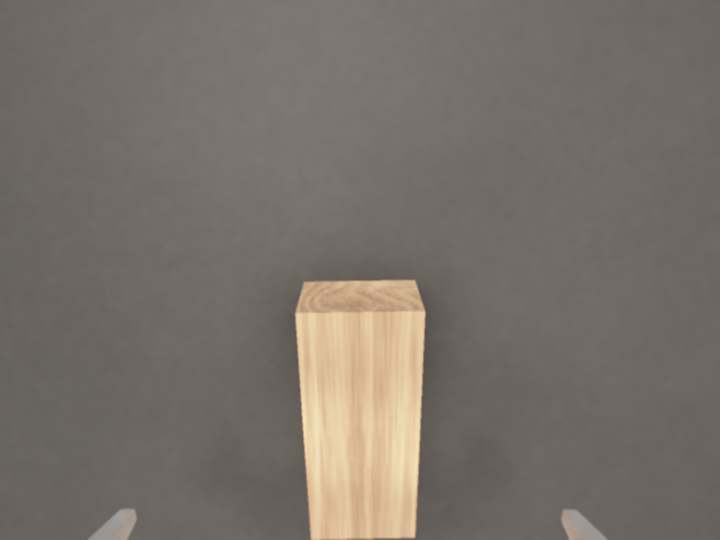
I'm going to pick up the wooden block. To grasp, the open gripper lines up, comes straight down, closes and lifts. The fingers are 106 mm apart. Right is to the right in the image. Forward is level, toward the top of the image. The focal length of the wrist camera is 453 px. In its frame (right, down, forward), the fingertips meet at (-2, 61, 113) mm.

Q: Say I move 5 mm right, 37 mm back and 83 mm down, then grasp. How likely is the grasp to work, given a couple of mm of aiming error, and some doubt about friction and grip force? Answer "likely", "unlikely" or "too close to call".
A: likely
